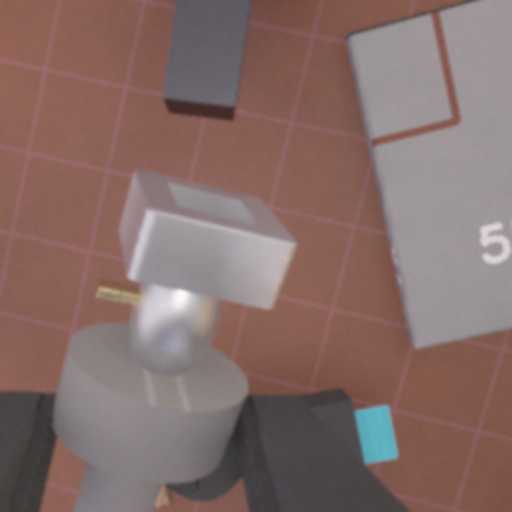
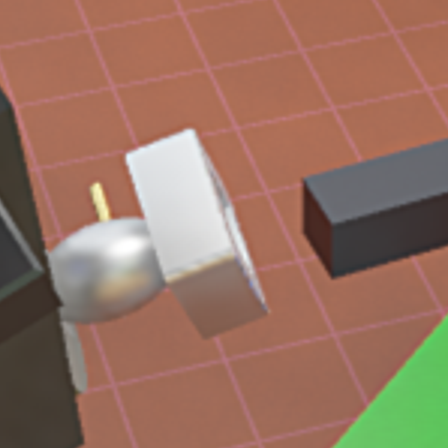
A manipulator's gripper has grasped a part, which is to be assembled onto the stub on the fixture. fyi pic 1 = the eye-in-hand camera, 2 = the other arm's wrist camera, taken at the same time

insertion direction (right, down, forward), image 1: [0.14, -0.98, -0.11]
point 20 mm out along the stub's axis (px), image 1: [179, 251]
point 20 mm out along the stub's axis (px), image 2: [172, 269]
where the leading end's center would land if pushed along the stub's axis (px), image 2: [329, 195]
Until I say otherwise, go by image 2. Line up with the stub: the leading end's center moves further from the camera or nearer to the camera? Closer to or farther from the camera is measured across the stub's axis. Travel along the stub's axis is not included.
further
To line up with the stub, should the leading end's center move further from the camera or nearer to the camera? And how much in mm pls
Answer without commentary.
further, 8.9 mm
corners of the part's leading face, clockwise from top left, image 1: [134, 166], [261, 198], [301, 245], [146, 209]
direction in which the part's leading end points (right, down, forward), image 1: [0.27, -0.87, -0.41]
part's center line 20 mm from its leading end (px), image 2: [82, 281]
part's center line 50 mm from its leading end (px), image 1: [117, 497]
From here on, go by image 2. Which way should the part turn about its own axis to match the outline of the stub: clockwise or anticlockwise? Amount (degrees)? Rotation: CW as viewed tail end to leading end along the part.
anticlockwise, 16 deg
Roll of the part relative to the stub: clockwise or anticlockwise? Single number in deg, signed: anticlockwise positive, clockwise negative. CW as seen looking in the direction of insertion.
-16
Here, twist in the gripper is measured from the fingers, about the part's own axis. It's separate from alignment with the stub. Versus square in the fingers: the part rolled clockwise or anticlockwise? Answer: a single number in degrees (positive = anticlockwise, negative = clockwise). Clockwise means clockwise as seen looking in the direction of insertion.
-6
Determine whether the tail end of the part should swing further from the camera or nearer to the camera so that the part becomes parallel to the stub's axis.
nearer
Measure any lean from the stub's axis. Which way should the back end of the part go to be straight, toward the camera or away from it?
Toward the camera, by 19°.
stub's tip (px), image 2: [317, 228]
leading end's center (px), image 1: [211, 203]
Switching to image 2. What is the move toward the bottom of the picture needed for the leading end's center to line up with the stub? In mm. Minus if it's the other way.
3.6
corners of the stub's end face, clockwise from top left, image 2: [302, 177], [332, 224], [331, 280], [302, 233]
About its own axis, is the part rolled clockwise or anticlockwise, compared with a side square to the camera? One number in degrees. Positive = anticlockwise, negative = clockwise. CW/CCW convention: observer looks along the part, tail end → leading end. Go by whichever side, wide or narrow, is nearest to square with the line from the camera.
29
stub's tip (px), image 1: [199, 110]
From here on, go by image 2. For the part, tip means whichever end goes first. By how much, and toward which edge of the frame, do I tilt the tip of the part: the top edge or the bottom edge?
6° toward the bottom edge
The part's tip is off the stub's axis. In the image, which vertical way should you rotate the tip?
Down
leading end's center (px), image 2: [231, 222]
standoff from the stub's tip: 13.2 mm
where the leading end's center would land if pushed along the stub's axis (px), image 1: [227, 98]
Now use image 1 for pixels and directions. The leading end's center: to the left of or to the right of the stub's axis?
right
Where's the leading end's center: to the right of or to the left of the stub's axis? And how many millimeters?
right, 3.4 mm
